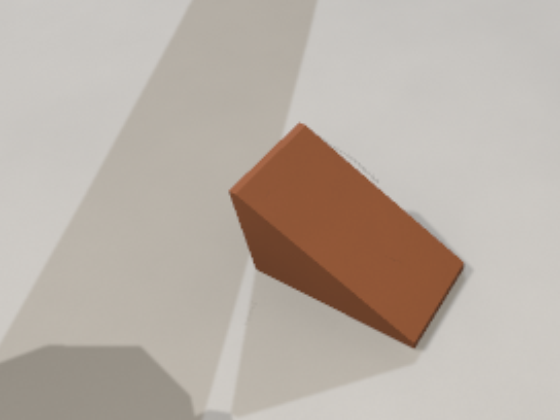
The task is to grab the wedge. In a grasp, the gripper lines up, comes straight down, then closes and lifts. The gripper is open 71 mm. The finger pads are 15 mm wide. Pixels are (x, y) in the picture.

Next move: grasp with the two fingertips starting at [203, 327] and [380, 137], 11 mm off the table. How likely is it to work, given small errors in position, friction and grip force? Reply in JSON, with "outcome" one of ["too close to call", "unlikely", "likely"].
{"outcome": "likely"}
